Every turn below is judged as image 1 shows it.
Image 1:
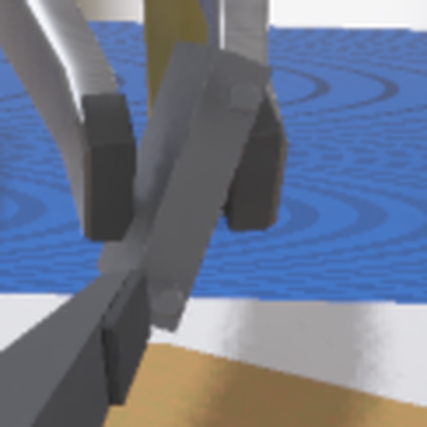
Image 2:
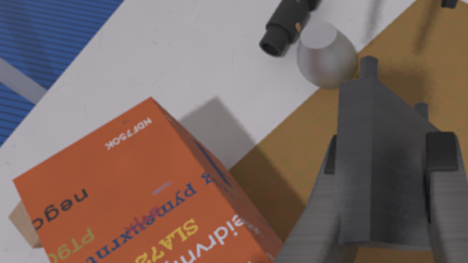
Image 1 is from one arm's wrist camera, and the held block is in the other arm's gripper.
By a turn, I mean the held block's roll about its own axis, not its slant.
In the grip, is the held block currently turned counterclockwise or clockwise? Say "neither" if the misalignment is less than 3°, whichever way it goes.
clockwise
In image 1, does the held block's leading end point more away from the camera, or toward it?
toward
